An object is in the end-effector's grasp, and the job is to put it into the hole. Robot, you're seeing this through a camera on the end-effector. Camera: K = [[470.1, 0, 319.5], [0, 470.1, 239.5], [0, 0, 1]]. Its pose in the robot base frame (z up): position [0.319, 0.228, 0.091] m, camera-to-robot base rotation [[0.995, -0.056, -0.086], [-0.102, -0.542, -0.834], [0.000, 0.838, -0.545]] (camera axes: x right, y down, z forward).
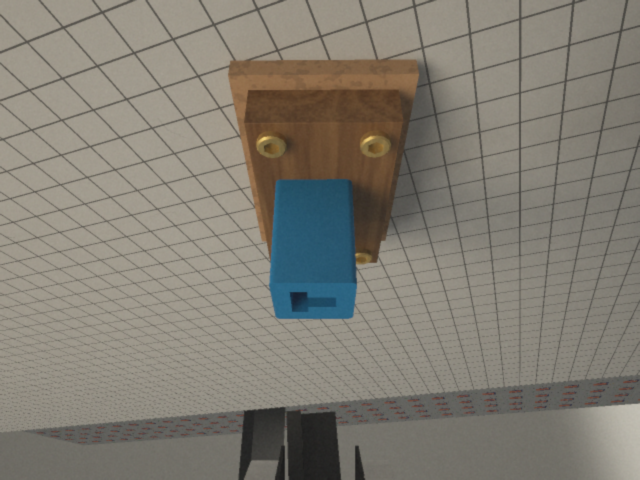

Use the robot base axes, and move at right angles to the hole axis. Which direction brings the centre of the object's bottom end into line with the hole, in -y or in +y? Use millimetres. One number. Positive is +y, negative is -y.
-3.1
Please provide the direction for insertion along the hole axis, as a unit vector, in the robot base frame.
[0.00, 0.00, -1.00]
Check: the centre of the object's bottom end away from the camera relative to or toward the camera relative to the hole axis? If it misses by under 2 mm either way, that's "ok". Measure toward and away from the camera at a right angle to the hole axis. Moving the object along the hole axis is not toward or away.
Toward
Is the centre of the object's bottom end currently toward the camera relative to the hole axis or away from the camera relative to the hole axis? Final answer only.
Toward
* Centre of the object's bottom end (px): (311, 415)
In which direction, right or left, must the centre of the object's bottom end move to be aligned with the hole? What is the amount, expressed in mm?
0.3 mm right
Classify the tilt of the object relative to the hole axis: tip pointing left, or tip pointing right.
Left
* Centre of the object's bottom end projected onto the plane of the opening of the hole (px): (312, 296)
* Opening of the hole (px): (313, 302)
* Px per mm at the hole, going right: 4.4
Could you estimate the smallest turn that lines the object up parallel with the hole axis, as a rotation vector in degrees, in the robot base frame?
[1, -4, 0]
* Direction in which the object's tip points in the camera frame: [-0.07, -0.82, 0.57]
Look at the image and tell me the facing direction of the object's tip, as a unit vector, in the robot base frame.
[-0.07, -0.02, -1.00]
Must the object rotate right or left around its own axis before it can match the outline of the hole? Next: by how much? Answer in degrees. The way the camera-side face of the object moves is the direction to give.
0°
